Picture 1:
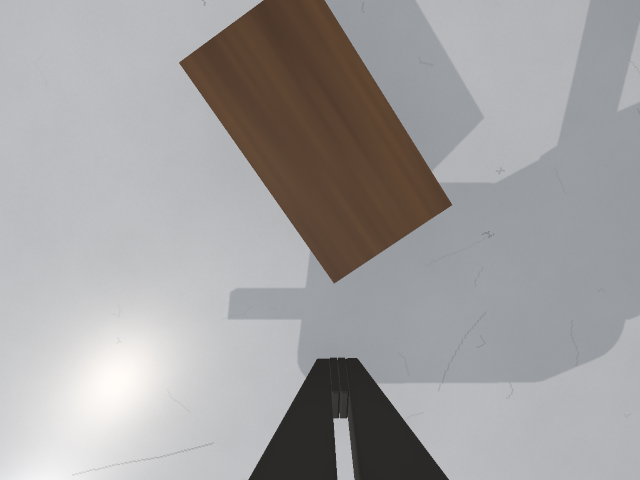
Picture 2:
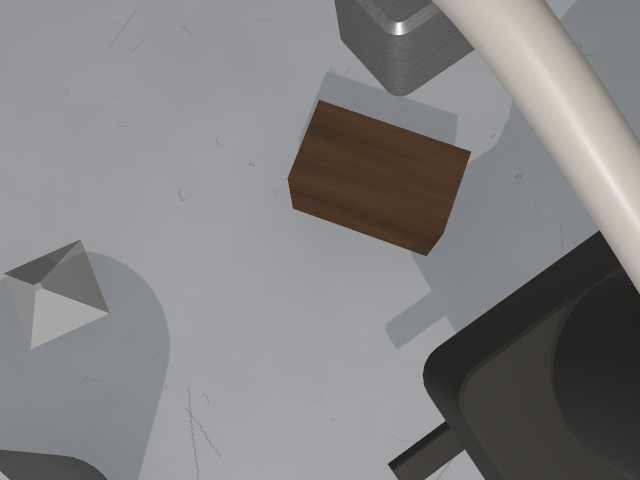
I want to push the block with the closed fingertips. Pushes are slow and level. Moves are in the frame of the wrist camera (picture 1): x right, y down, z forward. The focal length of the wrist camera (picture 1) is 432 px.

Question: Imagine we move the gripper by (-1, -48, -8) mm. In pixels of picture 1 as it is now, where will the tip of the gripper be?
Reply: (333, 226)

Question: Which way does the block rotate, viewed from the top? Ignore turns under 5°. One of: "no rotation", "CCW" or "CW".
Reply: no rotation

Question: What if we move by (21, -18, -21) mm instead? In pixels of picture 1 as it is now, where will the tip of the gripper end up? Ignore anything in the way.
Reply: (412, 329)
